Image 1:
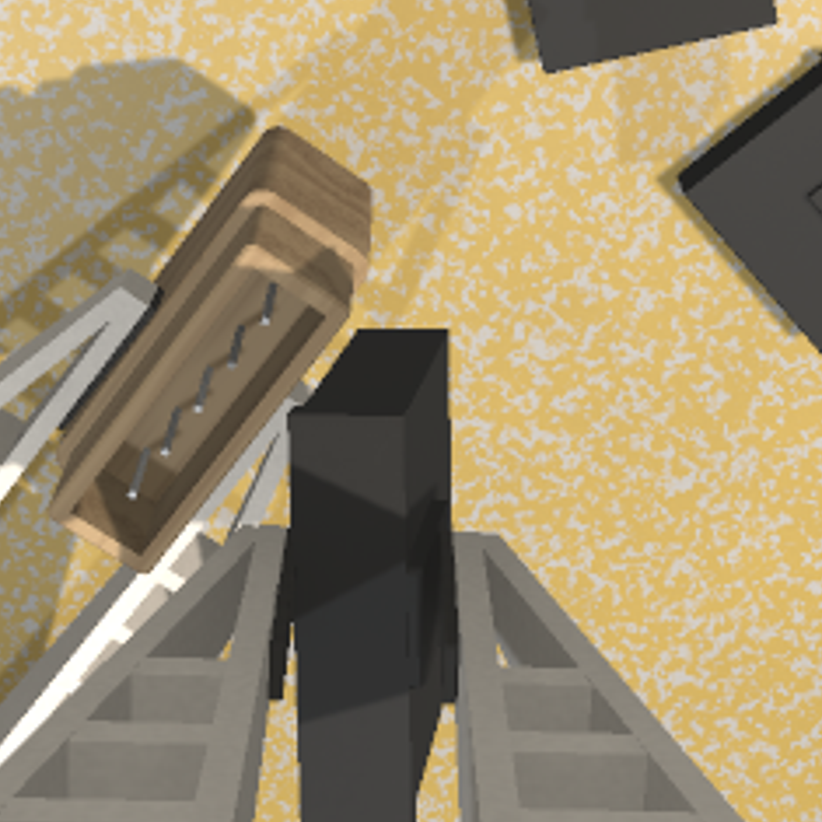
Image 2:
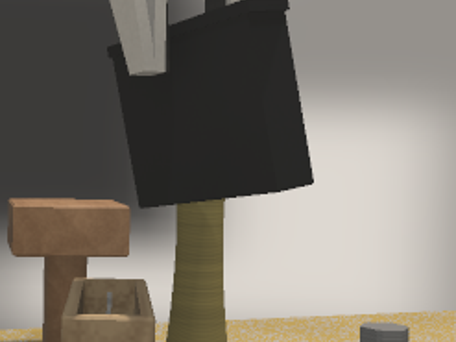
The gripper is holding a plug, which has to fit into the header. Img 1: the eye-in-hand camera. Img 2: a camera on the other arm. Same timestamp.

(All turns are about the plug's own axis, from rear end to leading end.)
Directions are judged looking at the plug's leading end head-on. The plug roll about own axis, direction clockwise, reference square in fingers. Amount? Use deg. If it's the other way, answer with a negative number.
3.8

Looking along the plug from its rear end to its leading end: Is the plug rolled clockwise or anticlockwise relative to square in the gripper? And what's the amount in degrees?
3.8° anticlockwise

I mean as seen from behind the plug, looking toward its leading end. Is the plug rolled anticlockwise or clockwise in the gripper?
anticlockwise
